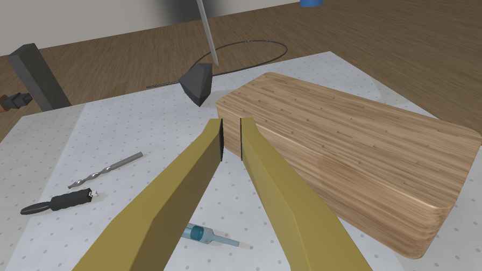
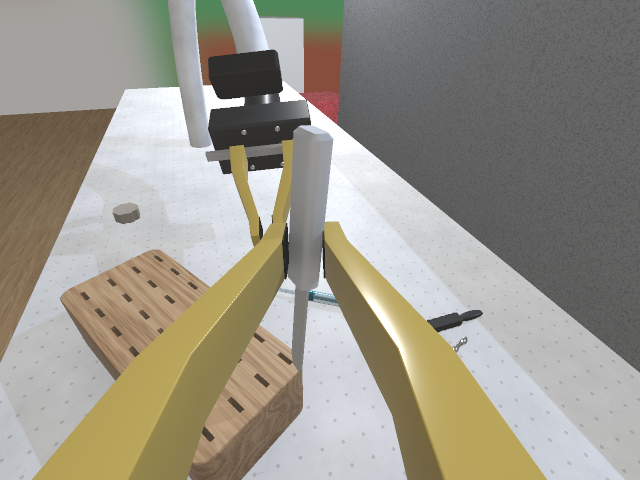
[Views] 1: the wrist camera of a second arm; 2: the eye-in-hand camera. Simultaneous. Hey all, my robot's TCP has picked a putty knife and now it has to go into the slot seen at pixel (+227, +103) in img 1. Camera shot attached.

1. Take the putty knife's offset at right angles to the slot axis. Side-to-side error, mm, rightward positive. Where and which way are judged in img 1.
-3.5 mm

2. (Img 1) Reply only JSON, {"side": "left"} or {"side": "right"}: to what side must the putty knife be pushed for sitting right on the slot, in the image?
{"side": "right"}

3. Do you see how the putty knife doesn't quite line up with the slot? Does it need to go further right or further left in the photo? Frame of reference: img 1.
It needs to go further right.

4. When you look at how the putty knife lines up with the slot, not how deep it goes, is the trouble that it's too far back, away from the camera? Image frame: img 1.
Yes

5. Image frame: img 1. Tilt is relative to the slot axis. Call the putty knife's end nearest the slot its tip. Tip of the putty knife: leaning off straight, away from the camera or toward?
Away

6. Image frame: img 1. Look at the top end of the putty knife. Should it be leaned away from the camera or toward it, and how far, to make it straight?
Away from the camera, 4 degrees

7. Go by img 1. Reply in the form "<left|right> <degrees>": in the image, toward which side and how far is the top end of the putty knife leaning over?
left 5

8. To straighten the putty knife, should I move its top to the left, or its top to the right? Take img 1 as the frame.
Top to the right

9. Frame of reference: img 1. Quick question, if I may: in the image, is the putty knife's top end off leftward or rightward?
It is off 5° leftward.

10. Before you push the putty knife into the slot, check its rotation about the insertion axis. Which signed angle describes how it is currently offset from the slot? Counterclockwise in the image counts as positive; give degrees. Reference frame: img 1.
-17°

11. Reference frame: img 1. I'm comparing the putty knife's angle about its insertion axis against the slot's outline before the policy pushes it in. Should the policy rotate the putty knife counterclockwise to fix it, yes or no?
Yes.

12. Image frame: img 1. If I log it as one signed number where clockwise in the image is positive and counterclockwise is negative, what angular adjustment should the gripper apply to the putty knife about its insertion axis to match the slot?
-17°

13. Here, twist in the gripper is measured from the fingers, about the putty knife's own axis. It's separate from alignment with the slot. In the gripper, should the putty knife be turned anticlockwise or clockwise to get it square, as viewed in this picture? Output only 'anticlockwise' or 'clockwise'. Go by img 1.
clockwise
